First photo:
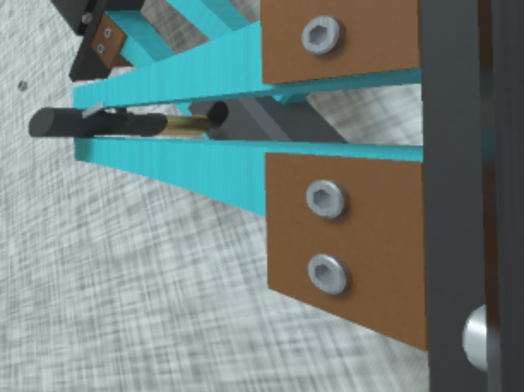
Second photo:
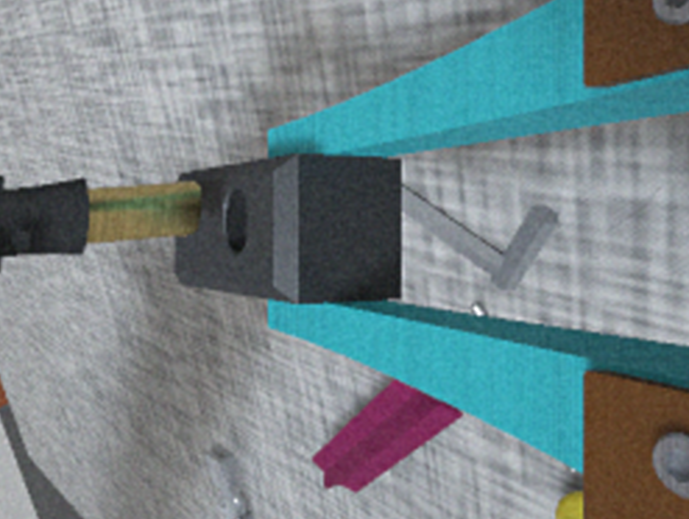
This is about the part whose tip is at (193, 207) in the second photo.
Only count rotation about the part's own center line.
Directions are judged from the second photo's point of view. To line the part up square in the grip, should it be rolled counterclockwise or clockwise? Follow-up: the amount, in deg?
clockwise, 15°
